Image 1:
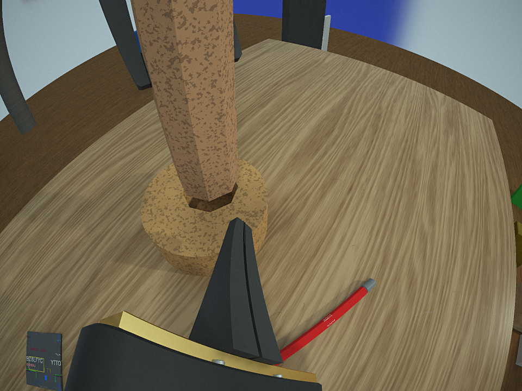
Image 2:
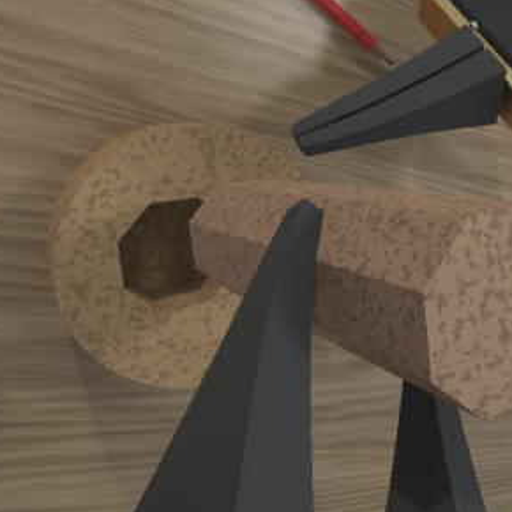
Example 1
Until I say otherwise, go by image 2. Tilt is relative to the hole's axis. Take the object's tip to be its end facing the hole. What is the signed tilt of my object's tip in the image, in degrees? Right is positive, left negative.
-3.1°

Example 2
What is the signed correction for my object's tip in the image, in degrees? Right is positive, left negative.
3.1°

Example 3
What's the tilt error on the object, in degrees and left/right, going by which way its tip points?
3.1° left

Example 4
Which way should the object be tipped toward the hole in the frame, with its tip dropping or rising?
rising

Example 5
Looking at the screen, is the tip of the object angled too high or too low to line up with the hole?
Too low

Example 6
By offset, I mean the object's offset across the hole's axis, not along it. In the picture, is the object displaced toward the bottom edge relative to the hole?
No

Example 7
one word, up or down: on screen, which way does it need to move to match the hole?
down

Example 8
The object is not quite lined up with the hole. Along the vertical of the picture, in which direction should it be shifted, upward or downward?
Downward

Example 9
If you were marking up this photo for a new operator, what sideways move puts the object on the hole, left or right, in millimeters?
Left, 14 mm

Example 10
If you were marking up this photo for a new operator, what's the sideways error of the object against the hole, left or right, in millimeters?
Right, 14 mm
